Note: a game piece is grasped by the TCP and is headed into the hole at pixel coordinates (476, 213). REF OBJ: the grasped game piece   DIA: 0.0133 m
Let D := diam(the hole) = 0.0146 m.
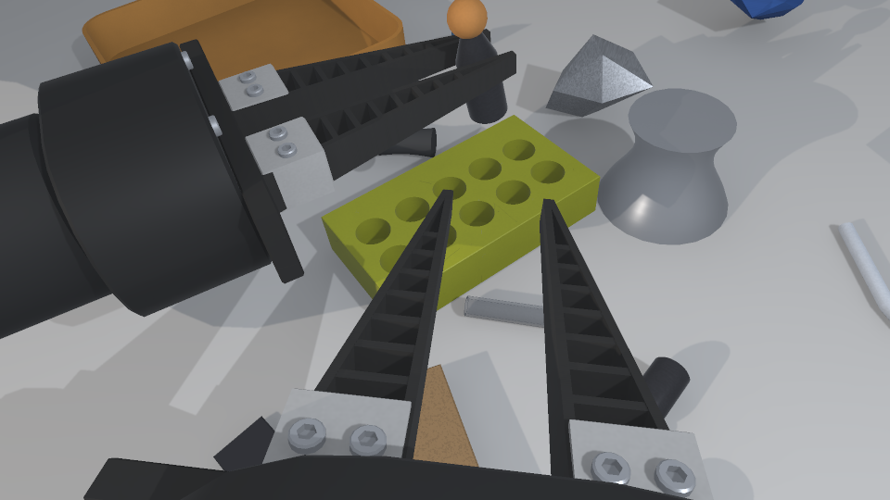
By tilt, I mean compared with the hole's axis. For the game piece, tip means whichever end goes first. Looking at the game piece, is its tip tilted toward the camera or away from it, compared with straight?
away
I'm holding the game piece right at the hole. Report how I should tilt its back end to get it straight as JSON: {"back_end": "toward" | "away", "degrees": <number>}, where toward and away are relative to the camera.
{"back_end": "away", "degrees": 6}
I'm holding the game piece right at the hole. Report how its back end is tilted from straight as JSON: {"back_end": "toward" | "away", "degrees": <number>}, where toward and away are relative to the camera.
{"back_end": "toward", "degrees": 6}
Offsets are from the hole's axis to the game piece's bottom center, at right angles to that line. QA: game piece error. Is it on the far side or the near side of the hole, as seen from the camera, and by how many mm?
Near side, 2.8 mm
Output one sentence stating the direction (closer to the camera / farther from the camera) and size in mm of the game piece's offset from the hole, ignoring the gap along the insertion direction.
The game piece is 2.8 mm closer to the camera.
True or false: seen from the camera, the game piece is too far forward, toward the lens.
True
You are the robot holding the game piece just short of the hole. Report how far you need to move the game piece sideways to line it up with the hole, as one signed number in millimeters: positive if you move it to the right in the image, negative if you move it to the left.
-6.2 mm
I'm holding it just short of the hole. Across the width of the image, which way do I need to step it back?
To the left.
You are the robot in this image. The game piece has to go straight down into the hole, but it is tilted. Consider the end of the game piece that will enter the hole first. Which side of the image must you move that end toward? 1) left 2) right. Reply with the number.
1
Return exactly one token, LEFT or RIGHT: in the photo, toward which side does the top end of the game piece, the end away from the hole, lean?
LEFT
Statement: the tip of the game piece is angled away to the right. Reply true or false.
true
